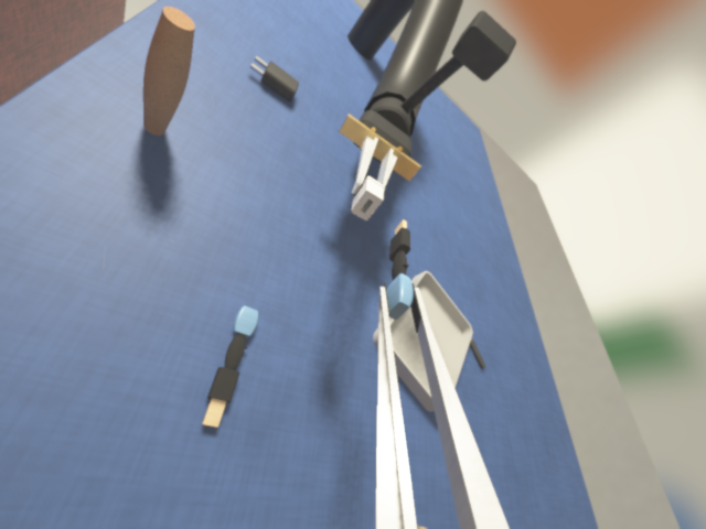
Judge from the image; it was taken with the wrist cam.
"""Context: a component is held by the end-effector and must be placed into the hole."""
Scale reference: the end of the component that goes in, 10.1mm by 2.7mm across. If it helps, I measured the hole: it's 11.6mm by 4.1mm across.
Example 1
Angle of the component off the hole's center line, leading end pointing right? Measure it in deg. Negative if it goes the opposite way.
3.0
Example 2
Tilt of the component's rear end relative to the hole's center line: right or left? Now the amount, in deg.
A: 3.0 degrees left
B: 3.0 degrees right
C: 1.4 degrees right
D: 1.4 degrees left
A
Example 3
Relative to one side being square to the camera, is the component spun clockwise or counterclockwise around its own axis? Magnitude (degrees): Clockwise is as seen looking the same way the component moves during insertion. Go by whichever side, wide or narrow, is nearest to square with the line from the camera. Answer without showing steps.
34.0 degrees clockwise
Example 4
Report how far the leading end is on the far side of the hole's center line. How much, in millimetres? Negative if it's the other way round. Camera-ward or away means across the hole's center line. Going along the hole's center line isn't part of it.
16
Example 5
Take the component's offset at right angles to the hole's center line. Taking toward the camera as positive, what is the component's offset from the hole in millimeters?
-16 mm
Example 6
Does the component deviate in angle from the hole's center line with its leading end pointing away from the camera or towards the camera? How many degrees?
3.8 degrees away
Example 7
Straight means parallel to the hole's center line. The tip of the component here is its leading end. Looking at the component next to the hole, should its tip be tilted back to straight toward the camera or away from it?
Its tip should be tilted back toward the camera.
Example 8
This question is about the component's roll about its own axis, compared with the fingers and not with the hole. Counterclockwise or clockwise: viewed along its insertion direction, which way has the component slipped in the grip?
It has slipped clockwise in the grip.
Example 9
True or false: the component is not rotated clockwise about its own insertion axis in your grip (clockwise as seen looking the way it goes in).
False
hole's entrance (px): (366, 206)
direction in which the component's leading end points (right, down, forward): [0.14, -0.60, 0.79]
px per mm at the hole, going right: 1.4
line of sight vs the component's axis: 29.6 degrees
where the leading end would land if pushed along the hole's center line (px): (400, 225)
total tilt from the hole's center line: 4.8 degrees
